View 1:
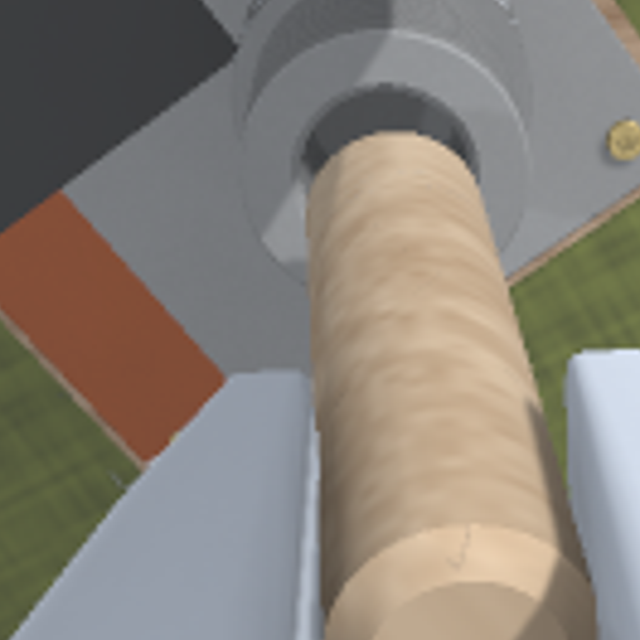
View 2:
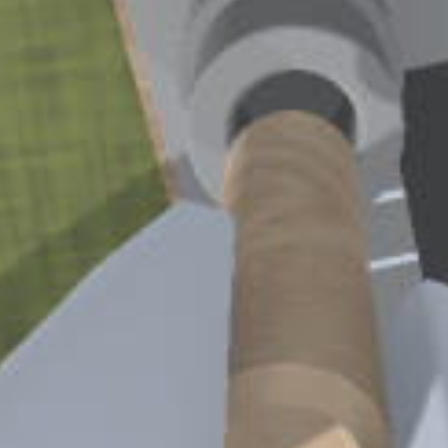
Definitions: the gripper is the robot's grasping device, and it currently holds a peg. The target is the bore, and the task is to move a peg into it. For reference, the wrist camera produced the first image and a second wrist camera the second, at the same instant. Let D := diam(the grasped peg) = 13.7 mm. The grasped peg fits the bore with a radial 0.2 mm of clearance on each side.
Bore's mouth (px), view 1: x=385, y=175
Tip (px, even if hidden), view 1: x=393, y=208
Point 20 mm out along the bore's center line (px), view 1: x=388, y=260
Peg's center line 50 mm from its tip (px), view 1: x=446, y=533
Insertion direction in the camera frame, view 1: [-0.08, -0.42, 0.91]
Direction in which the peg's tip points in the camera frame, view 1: [-0.12, -0.44, 0.89]
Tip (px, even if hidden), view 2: x=291, y=168
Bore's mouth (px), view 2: x=296, y=133
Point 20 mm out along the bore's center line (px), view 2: x=301, y=197
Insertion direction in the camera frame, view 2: [-0.06, -0.40, 0.91]
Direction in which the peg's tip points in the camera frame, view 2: [-0.03, -0.37, 0.93]
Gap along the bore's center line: 10.4 mm
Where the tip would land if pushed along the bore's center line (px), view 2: x=289, y=137
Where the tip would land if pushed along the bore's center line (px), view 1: x=391, y=167

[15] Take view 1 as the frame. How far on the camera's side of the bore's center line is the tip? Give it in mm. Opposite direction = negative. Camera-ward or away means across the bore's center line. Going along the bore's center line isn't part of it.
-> 0.7

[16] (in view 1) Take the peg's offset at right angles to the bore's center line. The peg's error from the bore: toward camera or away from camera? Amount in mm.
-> Toward camera, 0.7 mm.

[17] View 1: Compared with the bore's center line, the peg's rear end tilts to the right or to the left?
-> Right

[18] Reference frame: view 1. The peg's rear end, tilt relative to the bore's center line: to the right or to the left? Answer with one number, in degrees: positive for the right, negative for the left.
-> 2

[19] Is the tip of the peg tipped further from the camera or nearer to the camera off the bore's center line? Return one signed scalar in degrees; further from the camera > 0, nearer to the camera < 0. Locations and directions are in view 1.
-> -1
